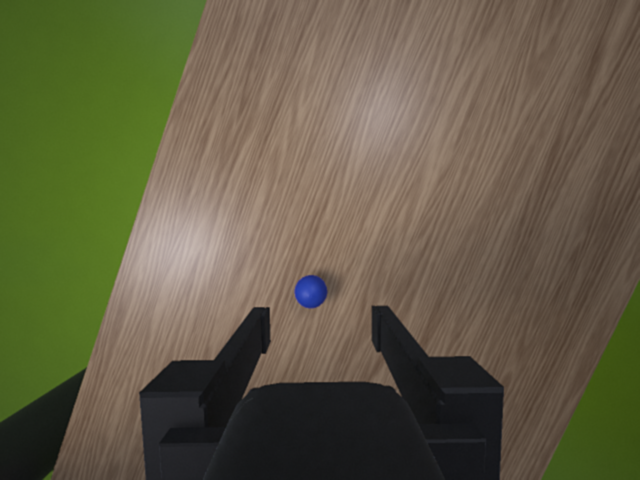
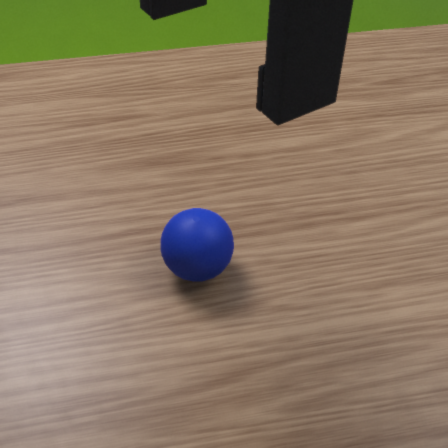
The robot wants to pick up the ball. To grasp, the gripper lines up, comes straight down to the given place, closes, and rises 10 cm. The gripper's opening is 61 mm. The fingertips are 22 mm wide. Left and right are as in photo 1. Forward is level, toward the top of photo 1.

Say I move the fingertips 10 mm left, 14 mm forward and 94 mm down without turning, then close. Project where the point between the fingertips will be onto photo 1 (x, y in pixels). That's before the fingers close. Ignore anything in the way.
(310, 269)

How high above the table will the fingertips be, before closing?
19 mm

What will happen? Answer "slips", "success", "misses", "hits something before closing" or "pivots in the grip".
slips
